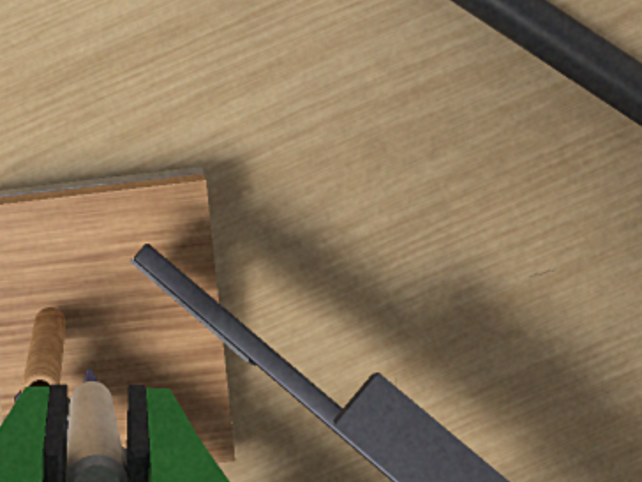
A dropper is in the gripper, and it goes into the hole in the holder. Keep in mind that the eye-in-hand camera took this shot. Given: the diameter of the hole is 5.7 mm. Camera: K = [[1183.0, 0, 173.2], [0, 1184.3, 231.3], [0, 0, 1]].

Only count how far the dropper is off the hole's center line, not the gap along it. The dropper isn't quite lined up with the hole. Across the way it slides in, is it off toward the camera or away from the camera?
toward
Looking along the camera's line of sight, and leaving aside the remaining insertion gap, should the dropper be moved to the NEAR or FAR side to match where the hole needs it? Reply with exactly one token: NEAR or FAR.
FAR
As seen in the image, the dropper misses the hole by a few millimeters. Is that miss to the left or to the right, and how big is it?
To the right, 10.0 mm
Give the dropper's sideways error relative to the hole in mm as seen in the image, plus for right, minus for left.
+10.0 mm
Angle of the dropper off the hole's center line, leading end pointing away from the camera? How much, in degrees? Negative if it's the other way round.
+13
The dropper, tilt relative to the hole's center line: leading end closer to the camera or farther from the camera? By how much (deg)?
Farther, 13°
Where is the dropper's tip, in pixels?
(89, 370)
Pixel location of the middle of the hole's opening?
(40, 392)
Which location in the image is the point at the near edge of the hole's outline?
(41, 379)
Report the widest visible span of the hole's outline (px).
26 px
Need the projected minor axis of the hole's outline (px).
25 px
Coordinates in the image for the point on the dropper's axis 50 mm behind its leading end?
(91, 402)
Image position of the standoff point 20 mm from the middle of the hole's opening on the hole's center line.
(35, 426)
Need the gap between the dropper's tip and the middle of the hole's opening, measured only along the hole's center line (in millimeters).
1.5 mm
